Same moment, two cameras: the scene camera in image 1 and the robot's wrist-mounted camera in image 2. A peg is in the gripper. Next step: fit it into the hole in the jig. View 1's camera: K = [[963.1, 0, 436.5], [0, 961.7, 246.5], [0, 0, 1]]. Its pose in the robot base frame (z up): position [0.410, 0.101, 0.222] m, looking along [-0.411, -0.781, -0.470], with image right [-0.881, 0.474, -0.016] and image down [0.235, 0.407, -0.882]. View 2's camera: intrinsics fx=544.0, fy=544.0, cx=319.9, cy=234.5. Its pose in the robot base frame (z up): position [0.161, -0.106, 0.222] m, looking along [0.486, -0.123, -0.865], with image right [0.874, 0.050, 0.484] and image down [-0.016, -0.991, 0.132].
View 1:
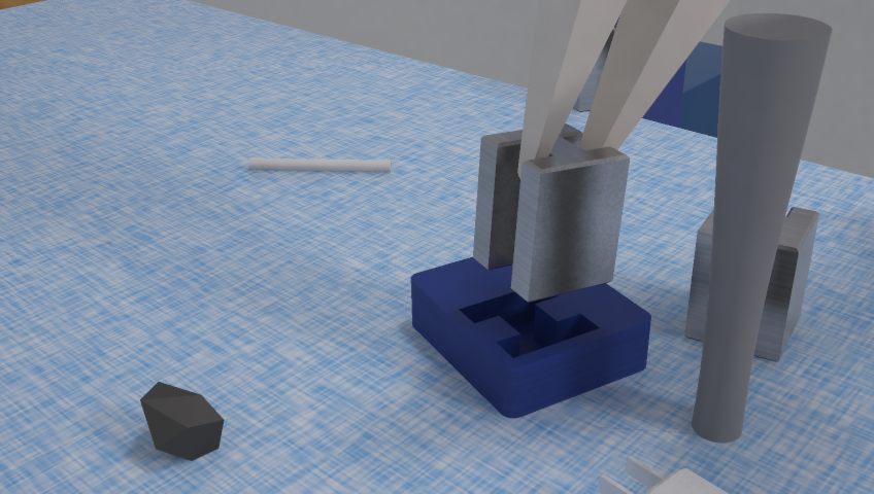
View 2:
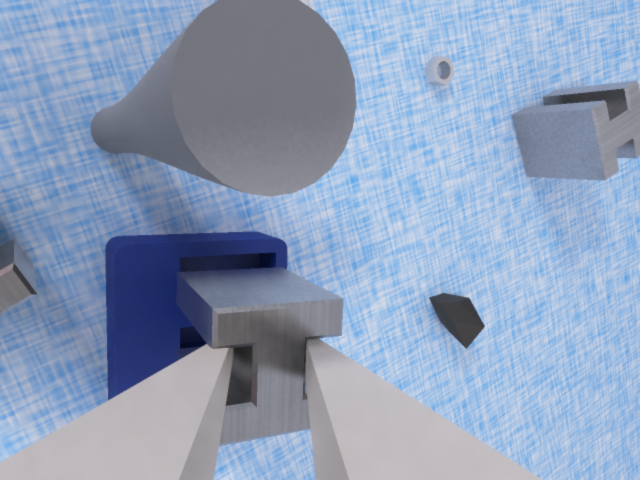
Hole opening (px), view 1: (527, 318)

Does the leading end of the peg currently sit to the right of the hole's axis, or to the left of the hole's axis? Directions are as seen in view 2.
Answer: Left

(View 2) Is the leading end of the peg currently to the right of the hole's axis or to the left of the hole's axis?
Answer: Left
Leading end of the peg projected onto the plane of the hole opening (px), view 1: (539, 312)
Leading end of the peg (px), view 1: (541, 271)
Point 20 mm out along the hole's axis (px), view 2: (248, 317)
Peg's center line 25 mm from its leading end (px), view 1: (547, 211)
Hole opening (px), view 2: (229, 303)
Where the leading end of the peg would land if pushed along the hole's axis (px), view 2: (213, 308)
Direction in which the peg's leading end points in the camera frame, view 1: [-0.04, 0.90, 0.44]
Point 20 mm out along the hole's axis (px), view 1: (529, 273)

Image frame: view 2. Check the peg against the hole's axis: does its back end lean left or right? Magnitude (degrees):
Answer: 3.9 deg left

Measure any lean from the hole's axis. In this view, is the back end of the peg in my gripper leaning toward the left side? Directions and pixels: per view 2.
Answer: Yes
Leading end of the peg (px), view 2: (229, 321)
